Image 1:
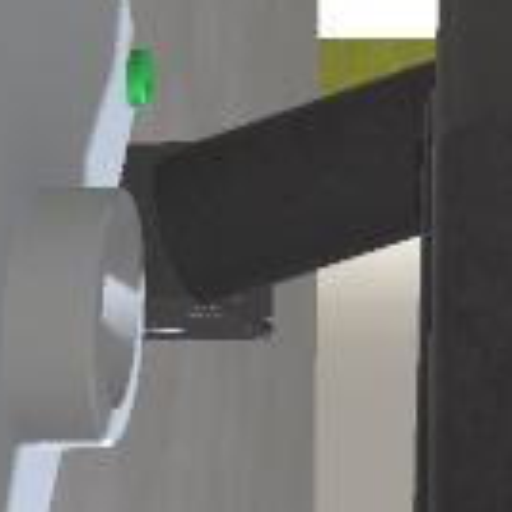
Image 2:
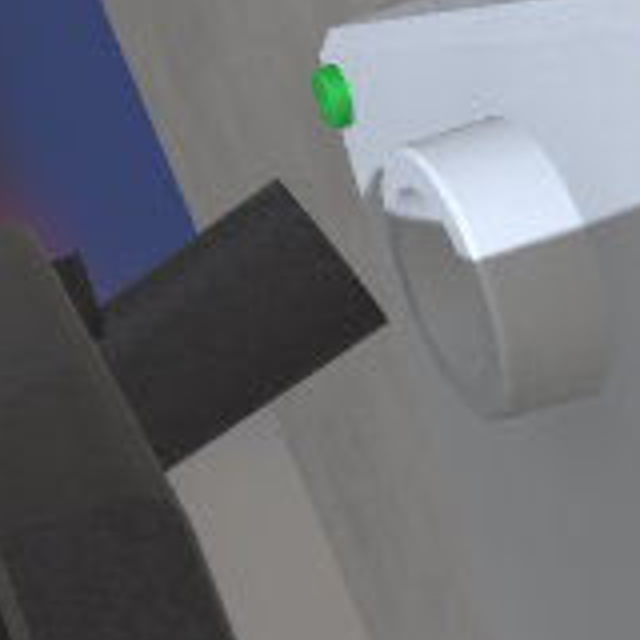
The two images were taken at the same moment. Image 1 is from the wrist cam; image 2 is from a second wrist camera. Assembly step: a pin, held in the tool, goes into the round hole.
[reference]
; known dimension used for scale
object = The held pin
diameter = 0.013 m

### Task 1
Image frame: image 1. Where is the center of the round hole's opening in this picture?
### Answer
(121, 313)

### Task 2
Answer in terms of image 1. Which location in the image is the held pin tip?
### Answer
(189, 227)

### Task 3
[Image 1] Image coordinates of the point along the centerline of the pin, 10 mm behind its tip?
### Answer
(301, 189)

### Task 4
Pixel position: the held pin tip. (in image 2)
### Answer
(332, 249)

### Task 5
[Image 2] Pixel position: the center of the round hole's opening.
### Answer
(438, 285)

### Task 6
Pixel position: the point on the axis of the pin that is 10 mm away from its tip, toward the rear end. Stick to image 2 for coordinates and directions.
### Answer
(215, 330)

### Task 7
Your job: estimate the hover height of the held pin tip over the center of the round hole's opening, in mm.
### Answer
3.6

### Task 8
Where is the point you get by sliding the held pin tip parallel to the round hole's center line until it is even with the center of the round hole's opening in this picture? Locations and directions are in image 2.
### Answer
(381, 233)

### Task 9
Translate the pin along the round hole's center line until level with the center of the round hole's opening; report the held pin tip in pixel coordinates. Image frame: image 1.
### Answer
(145, 228)

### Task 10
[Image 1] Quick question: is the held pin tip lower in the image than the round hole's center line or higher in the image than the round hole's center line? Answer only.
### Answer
Higher

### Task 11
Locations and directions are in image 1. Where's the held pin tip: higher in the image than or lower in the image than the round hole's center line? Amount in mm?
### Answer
6.5 mm higher

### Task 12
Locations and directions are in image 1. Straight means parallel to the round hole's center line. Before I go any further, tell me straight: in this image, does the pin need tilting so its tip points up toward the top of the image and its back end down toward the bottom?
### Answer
Yes

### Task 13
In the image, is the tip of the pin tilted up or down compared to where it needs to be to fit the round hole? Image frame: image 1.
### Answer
down

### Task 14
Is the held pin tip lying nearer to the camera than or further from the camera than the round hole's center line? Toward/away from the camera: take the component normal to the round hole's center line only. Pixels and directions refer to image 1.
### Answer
Further

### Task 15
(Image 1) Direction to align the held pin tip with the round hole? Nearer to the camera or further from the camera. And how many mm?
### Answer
8.3 mm nearer

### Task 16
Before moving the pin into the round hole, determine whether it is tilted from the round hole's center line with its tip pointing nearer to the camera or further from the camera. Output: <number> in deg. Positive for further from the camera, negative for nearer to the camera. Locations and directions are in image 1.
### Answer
12
